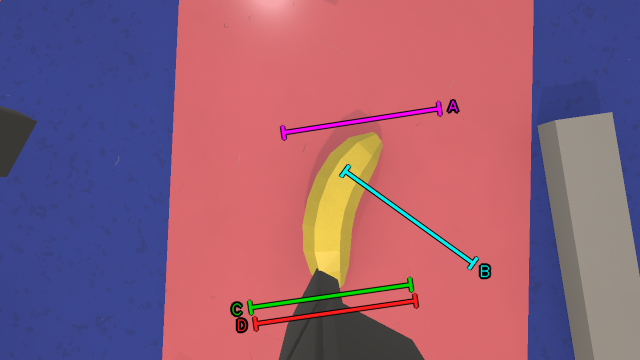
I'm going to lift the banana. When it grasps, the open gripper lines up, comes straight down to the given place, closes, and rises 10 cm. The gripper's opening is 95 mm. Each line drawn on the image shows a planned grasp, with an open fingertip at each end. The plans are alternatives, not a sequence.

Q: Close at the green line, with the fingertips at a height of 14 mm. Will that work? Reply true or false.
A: false

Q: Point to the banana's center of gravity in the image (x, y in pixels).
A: (337, 207)

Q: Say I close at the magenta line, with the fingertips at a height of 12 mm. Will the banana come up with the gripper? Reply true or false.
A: false
